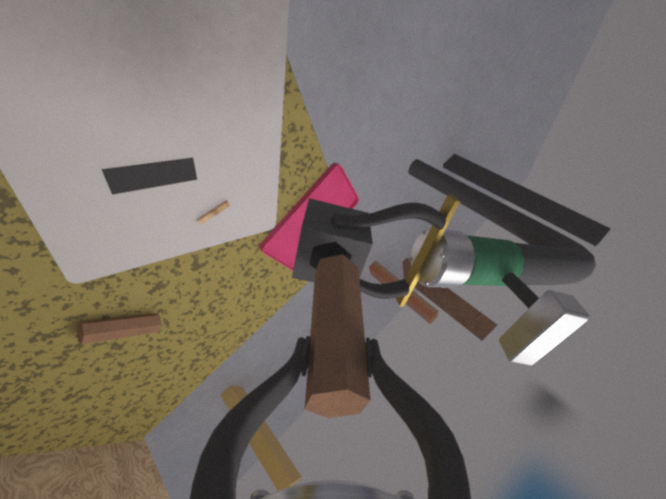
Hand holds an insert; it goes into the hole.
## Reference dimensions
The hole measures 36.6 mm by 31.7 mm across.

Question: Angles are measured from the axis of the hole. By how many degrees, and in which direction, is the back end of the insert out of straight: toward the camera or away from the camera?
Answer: 5°, away from the camera
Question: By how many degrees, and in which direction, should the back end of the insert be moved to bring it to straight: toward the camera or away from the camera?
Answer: 5°, toward the camera
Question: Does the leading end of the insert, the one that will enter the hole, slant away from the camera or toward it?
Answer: toward
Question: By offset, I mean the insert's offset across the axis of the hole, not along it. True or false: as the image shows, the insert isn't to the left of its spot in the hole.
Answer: True
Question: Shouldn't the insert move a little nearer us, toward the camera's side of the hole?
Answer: Yes
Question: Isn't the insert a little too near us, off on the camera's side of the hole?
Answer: No
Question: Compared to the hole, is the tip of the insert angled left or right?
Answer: Left.
